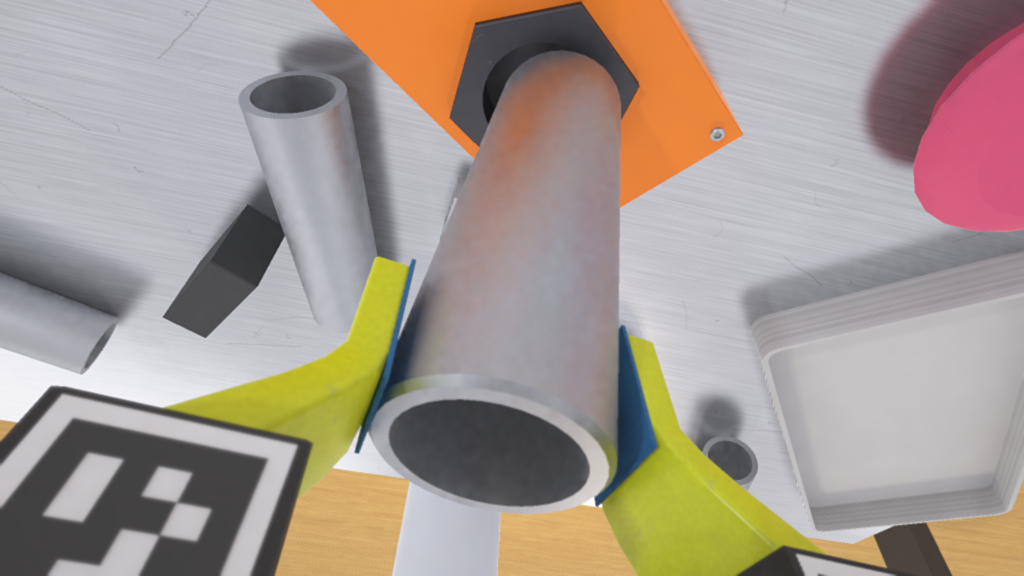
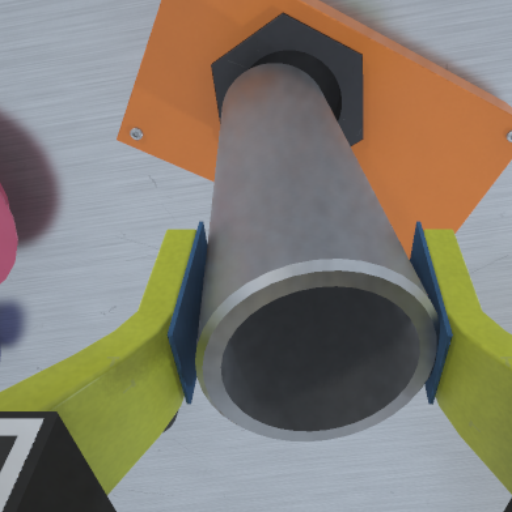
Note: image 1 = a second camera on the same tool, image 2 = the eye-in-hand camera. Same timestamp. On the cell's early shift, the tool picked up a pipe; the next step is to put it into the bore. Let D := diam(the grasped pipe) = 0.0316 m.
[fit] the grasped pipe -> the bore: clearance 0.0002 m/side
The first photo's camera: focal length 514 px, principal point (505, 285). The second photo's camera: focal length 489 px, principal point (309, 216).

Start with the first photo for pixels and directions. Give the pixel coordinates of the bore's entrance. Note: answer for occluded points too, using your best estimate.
(541, 103)

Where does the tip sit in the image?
(559, 113)

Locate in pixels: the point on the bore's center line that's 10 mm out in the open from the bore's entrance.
(541, 121)

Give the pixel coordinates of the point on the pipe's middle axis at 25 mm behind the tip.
(549, 161)

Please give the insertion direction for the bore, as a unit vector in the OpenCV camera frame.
[0.06, -0.72, 0.69]

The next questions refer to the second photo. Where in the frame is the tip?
(275, 116)

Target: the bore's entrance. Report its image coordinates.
(289, 103)

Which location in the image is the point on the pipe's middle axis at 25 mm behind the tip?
(280, 147)

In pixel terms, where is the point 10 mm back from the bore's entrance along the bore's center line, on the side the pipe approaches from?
(288, 114)

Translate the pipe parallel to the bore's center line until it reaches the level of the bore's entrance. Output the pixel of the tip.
(276, 110)

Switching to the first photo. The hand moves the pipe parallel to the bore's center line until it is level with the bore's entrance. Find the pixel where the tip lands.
(559, 102)

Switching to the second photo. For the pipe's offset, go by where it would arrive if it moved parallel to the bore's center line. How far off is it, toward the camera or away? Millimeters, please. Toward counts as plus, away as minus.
-2.8 mm

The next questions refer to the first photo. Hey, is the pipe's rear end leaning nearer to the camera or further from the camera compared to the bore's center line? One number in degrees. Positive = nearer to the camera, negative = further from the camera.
3

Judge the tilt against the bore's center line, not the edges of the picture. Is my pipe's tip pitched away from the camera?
Yes.
